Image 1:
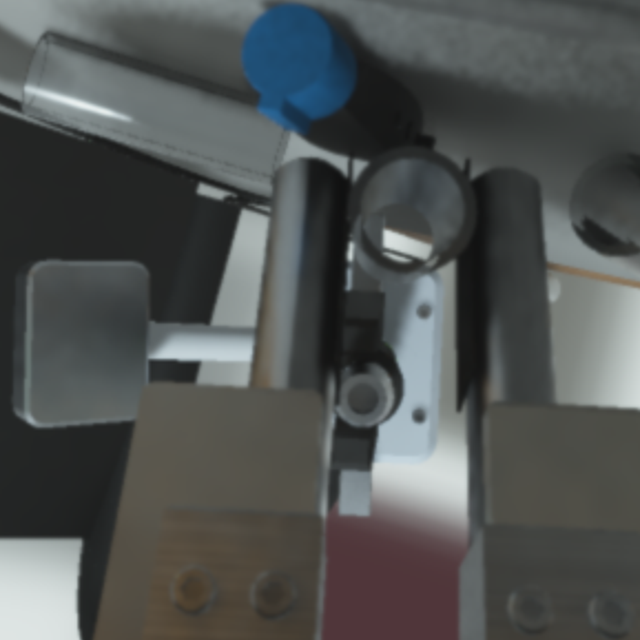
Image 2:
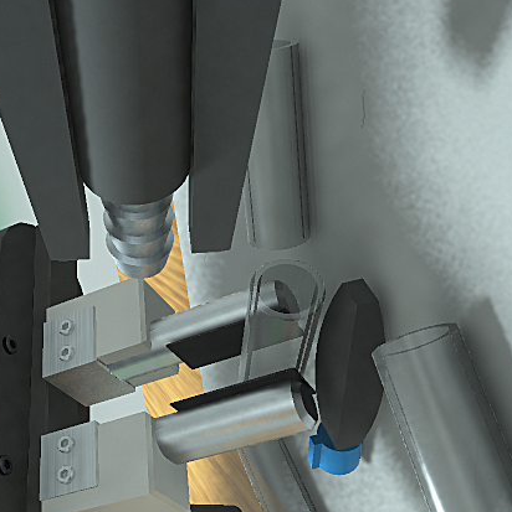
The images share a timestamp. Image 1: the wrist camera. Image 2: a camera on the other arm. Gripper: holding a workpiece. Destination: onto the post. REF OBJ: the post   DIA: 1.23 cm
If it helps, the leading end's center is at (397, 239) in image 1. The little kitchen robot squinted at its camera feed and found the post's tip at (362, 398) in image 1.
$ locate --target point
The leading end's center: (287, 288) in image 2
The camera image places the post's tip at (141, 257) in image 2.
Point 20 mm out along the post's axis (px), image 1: (361, 410)
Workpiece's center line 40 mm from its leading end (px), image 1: (408, 216)
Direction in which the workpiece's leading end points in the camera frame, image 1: [0.01, 0.09, 1.00]
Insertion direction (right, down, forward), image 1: [0.02, 0.09, 1.00]
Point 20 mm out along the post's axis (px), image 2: (145, 316)
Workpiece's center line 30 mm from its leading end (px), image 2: (273, 358)
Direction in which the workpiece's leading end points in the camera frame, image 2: [-0.02, -0.53, -0.85]
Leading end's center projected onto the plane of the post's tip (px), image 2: (298, 228)
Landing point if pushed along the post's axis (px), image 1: (394, 246)

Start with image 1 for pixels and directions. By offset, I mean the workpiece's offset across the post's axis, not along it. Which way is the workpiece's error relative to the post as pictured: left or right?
Right

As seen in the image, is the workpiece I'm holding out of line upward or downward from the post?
upward

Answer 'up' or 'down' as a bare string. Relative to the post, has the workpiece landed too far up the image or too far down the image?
up

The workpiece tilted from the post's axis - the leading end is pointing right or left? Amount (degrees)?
Left, 1 deg
